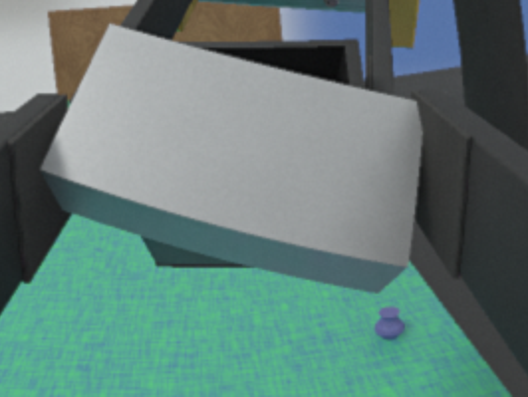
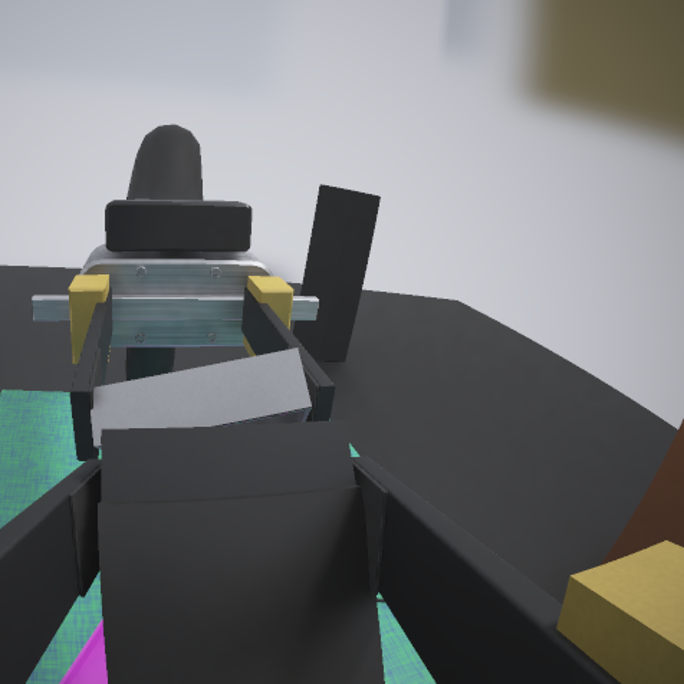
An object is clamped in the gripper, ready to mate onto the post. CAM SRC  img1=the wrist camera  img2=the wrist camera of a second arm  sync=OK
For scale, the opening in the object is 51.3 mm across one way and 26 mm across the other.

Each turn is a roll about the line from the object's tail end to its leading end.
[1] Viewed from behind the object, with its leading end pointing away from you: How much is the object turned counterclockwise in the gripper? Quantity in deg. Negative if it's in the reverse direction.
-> -15
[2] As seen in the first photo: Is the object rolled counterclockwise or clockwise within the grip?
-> clockwise
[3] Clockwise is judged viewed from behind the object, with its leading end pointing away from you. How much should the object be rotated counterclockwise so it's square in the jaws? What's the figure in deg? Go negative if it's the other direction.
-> 15
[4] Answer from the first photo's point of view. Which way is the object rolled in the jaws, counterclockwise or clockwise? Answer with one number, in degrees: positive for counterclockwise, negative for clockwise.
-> -15
